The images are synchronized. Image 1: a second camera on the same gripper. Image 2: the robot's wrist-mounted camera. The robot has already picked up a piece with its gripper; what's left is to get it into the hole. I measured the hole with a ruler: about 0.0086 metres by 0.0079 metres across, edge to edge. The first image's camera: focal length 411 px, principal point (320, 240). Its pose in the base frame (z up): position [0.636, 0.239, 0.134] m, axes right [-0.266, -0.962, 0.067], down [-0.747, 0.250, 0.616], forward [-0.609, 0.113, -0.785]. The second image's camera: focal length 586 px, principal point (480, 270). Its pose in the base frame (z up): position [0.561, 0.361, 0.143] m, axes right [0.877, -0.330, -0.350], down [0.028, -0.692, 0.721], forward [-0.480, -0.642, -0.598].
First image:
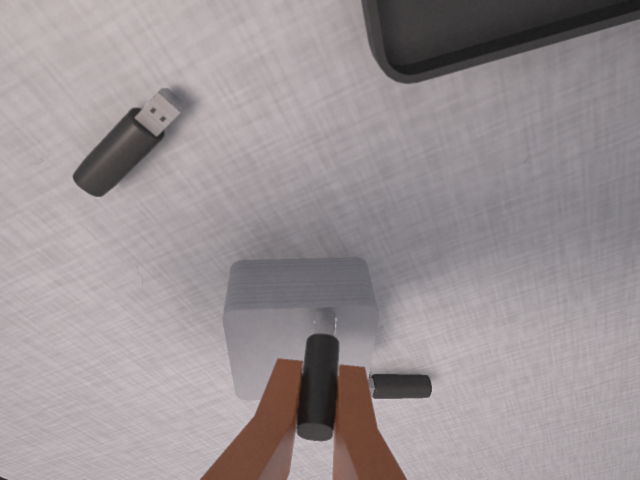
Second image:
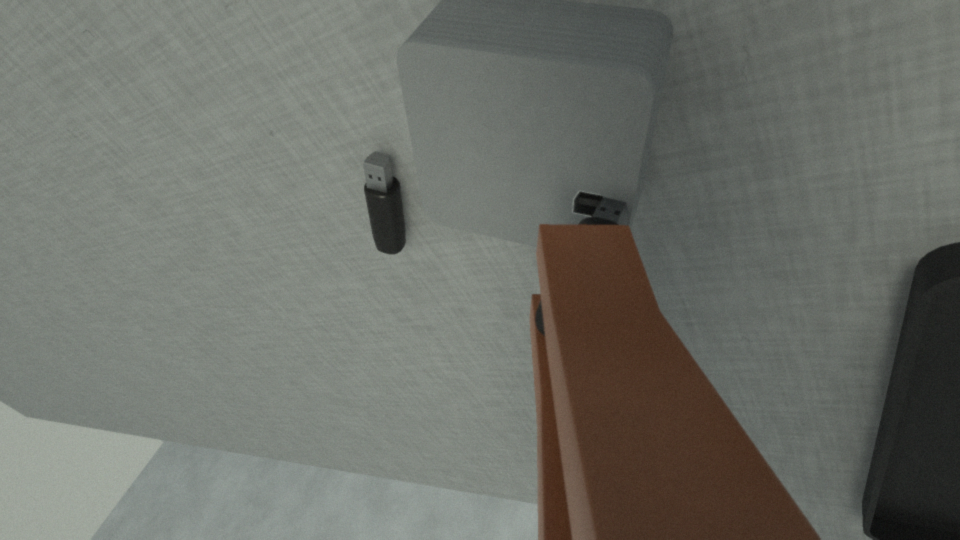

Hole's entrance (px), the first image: (325, 326)
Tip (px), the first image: (325, 317)
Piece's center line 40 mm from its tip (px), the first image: (316, 419)
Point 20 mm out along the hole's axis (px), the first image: (329, 370)
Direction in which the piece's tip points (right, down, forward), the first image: [0.08, -0.65, 0.76]
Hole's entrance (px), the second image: (589, 204)
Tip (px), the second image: (613, 210)
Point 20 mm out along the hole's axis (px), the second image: (570, 258)
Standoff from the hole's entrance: 0.8 mm
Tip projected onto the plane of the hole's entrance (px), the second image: (613, 208)
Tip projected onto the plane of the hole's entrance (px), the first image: (325, 315)
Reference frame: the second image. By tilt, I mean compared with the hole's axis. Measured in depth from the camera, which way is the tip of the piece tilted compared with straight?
Away from the camera
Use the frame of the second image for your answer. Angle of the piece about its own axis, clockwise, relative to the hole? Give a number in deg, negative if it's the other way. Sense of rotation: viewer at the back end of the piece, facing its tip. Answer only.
+1
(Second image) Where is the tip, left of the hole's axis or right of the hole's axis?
Right
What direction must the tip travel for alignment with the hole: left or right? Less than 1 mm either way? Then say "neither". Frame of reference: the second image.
Left
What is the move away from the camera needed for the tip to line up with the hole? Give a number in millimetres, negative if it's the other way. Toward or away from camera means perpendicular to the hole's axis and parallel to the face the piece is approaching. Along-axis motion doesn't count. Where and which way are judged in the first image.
+6.2
